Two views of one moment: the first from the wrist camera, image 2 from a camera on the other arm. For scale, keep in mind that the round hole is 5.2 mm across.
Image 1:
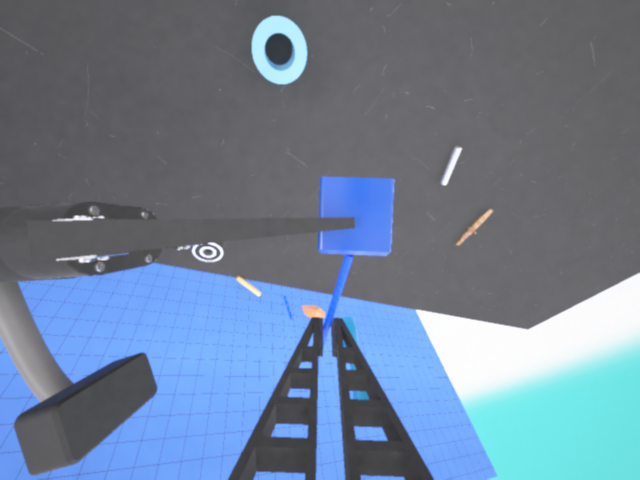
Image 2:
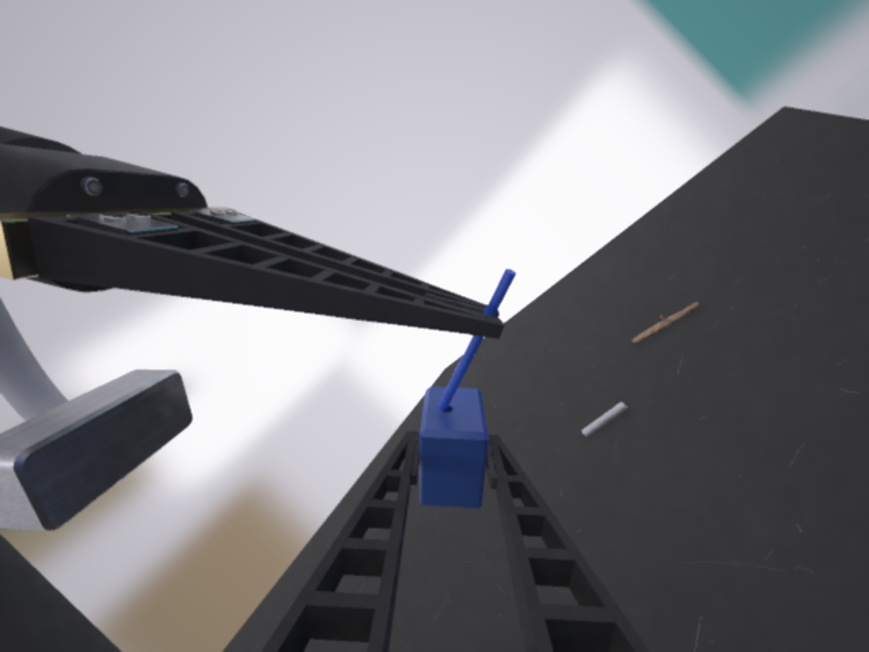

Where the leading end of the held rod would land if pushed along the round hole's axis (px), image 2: (442, 408)
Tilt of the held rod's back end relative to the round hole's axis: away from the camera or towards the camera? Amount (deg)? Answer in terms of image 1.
Away, 17 degrees
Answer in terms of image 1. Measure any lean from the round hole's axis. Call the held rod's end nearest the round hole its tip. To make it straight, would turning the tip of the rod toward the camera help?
No
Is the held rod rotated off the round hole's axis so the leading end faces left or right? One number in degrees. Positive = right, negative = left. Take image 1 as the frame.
14
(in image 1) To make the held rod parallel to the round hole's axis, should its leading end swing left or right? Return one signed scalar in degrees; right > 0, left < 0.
-14
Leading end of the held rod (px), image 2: (442, 406)
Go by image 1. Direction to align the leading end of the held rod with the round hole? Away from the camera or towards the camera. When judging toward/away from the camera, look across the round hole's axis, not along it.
Away
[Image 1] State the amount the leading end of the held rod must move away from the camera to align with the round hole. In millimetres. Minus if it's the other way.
2.0
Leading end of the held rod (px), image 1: (349, 255)
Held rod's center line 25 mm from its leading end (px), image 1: (337, 293)
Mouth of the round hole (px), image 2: (447, 408)
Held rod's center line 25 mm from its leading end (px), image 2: (463, 365)
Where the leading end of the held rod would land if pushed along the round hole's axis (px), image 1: (349, 253)
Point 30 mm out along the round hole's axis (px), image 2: (449, 346)
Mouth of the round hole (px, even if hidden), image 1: (349, 252)
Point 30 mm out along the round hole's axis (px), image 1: (346, 307)
